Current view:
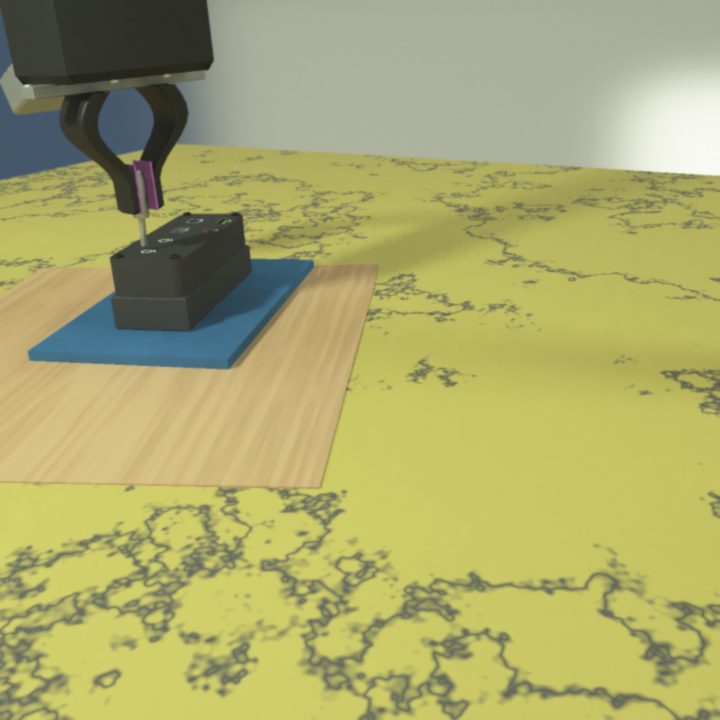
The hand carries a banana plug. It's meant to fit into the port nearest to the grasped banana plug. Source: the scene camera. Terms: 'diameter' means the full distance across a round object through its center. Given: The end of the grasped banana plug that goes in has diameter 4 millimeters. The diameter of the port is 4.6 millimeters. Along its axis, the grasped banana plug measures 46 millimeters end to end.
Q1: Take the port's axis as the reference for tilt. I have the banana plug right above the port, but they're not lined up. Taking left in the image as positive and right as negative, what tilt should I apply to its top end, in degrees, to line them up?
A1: 2°

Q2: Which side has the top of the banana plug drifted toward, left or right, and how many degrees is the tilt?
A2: Right, 2°

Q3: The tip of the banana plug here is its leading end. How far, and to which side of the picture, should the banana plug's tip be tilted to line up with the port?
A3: 2° to the right
